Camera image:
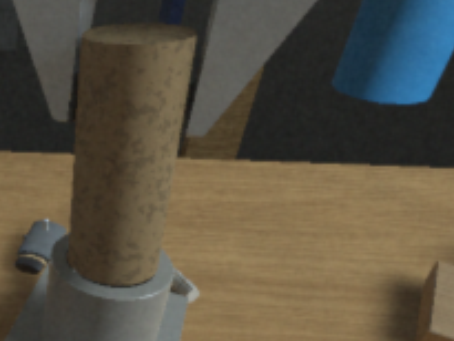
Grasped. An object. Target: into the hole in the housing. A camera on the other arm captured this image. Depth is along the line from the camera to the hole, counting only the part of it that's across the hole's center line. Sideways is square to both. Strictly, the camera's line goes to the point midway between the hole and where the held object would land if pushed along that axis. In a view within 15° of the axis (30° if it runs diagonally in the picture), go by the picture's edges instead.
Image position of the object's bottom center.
(112, 259)
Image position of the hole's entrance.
(110, 259)
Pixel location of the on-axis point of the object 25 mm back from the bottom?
(119, 196)
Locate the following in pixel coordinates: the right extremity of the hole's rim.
(157, 268)
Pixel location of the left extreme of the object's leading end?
(68, 253)
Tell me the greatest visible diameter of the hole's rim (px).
92
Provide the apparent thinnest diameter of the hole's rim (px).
51
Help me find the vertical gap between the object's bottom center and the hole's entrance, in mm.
2.0
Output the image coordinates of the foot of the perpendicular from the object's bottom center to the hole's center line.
(111, 255)
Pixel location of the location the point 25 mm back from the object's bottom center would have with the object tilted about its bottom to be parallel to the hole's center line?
(123, 198)
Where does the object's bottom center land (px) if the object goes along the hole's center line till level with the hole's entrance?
(111, 263)
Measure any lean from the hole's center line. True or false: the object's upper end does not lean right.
true
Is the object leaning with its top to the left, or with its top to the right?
Top to the left
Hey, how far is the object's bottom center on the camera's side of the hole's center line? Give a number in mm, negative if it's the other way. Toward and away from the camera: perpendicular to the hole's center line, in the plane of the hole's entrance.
2.5
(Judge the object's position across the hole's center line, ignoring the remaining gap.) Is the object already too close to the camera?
Yes
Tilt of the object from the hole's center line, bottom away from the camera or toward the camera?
Toward
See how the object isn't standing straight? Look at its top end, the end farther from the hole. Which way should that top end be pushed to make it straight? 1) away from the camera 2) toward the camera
2
